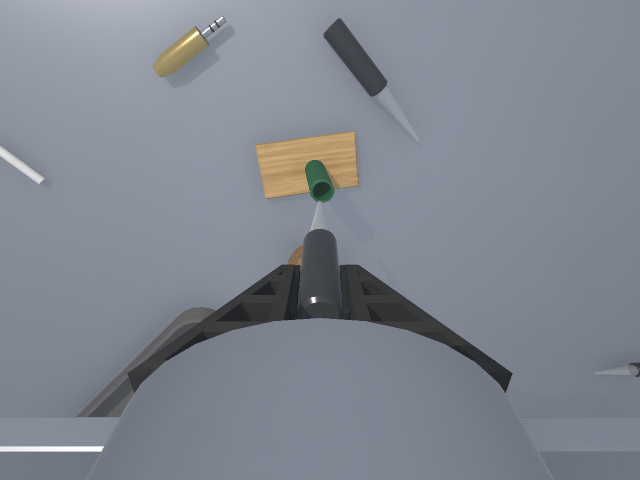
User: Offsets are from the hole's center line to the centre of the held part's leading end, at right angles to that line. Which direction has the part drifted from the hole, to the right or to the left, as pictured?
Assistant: It has drifted to the left.

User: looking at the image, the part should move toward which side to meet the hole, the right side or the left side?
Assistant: the right side

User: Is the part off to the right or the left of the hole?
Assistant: It's off to the left.

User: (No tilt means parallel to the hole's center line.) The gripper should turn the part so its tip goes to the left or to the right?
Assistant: So the tip goes to the left.
